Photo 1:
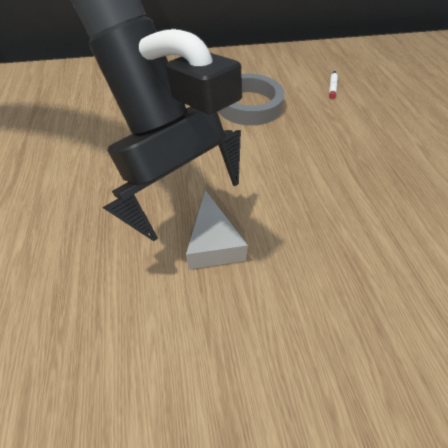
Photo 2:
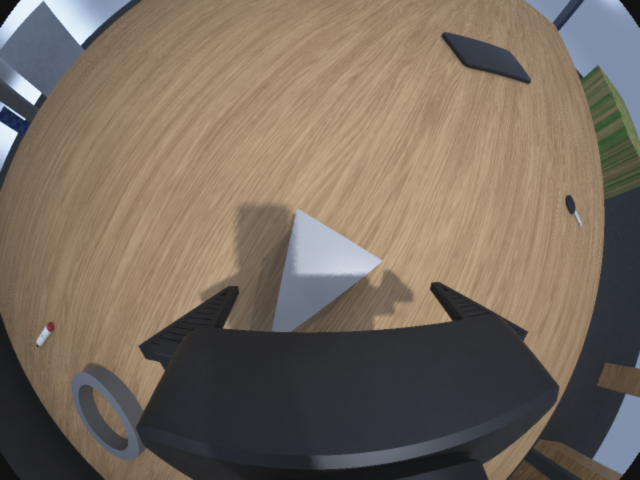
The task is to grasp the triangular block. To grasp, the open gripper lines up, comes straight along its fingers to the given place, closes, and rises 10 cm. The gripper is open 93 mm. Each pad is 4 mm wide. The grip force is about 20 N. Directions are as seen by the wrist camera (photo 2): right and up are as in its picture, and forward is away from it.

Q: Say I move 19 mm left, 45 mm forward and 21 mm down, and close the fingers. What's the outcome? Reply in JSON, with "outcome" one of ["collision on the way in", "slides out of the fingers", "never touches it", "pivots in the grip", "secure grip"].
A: {"outcome": "secure grip"}
